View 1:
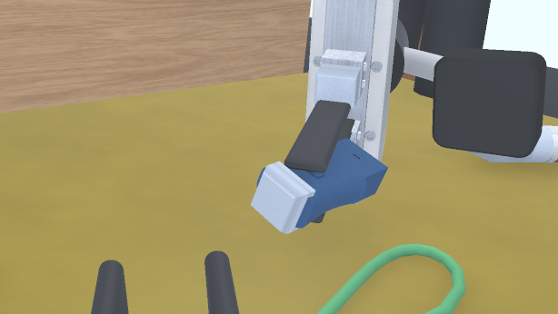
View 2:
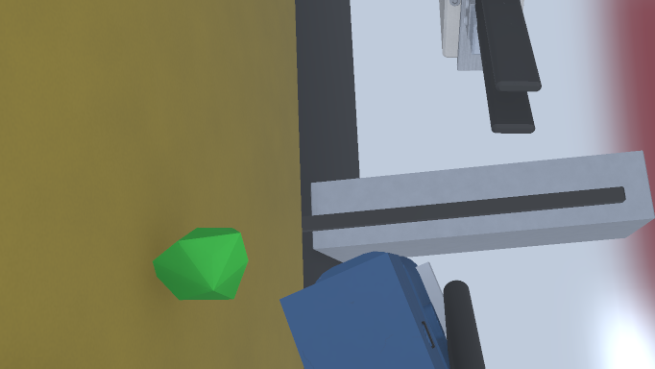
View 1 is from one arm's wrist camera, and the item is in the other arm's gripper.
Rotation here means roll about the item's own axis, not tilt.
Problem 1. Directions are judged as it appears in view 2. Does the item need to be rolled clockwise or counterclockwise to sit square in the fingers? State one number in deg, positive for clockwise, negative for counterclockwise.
18
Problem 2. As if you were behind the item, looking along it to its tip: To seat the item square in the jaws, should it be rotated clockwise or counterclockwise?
clockwise
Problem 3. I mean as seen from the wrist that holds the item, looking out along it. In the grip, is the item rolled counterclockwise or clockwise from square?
counterclockwise
